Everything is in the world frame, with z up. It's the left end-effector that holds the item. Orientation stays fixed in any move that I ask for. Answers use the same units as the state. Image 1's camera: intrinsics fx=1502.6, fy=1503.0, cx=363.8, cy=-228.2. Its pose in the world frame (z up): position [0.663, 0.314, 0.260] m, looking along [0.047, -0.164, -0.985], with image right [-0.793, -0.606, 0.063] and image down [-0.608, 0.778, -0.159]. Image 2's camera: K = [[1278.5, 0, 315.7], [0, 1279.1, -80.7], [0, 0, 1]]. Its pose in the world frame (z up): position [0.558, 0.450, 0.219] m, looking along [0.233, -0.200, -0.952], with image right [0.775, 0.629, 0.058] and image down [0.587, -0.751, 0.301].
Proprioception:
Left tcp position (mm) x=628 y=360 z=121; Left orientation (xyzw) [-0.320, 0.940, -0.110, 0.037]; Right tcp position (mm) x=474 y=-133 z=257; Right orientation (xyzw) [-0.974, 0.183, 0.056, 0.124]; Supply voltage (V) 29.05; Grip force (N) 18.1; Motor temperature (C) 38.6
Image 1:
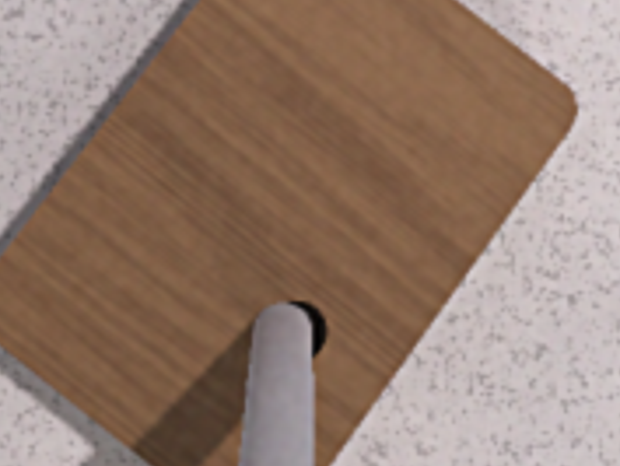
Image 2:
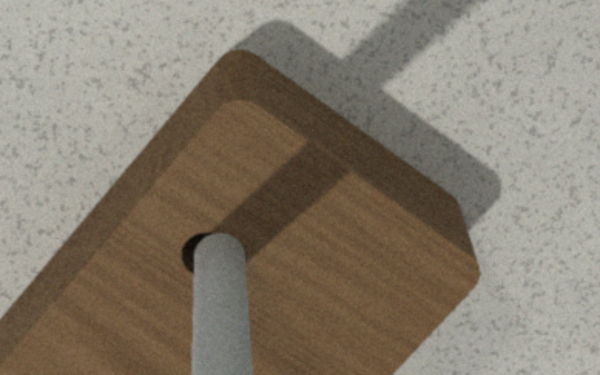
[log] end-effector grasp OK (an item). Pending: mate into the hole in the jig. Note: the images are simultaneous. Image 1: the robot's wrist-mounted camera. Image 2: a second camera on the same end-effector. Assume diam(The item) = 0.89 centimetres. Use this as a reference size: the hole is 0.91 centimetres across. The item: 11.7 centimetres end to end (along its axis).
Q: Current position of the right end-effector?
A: x=474 y=-133 z=257

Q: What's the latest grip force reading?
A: 18.1 N

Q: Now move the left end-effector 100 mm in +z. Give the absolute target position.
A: x=628 y=360 z=221
